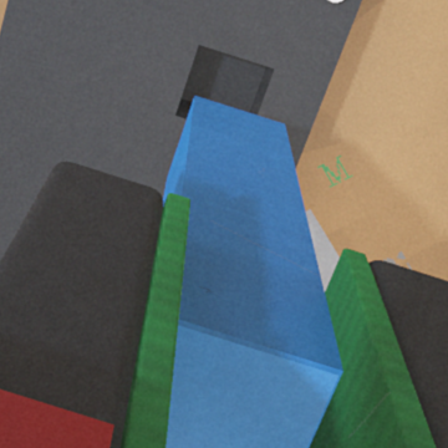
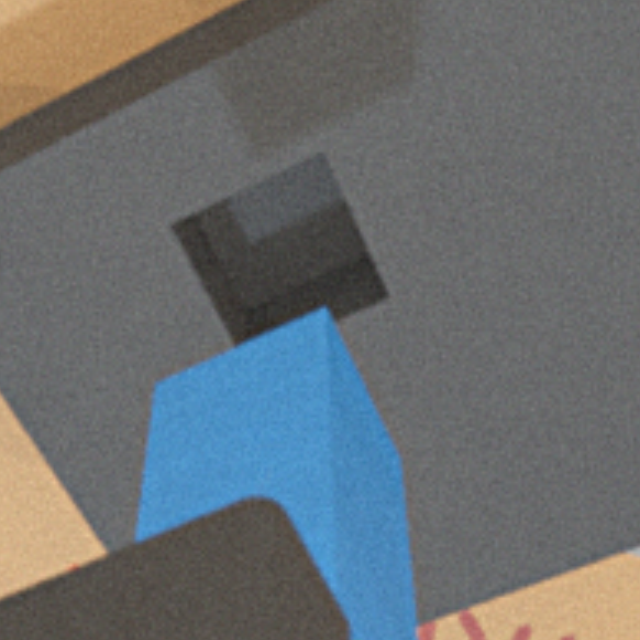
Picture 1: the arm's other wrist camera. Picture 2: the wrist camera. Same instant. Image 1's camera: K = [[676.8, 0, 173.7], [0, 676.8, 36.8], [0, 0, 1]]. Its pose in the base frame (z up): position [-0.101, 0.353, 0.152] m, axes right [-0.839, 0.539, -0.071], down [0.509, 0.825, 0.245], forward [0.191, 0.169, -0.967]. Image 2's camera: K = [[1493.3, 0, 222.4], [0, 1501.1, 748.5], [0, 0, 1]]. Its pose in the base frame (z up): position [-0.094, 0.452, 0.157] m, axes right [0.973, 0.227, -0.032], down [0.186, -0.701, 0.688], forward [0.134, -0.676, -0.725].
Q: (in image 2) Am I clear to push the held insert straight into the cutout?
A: Yes. It's lined up and straight, so slide it straight in.
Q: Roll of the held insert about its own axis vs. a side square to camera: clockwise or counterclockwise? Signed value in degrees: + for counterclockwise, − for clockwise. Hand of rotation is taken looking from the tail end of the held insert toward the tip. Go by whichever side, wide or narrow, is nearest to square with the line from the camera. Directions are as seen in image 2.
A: 26.0
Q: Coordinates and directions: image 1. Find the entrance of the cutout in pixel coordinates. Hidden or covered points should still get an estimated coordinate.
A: x=224, y=92
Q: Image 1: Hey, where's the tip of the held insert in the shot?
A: x=225, y=150
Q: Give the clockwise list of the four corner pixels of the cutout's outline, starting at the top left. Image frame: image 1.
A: x=198, y=44, x=274, y=68, x=248, y=139, x=175, y=115
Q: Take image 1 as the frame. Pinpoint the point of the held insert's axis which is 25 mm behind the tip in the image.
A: x=225, y=233
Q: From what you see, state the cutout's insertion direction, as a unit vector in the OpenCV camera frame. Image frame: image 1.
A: [0.07, -0.24, 0.97]
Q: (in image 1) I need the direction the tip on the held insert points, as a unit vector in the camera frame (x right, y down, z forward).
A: [0.07, -0.24, 0.97]
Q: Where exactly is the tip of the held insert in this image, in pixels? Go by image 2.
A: x=280, y=419
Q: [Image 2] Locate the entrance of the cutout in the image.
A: x=281, y=261
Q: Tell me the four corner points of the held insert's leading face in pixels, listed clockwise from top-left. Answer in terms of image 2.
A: x=155, y=381, x=325, y=305, x=400, y=456, x=239, y=521
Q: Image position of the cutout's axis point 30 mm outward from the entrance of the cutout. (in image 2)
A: x=280, y=434
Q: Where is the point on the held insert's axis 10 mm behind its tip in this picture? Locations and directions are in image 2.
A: x=279, y=490
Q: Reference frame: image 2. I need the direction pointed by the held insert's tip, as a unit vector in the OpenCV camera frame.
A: [0.03, -0.69, 0.72]
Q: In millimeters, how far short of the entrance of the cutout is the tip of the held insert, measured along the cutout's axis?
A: 28.1 mm
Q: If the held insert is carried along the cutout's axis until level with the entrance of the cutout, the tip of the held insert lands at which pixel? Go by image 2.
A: x=281, y=260
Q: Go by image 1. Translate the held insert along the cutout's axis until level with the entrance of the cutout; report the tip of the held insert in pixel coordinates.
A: x=224, y=93
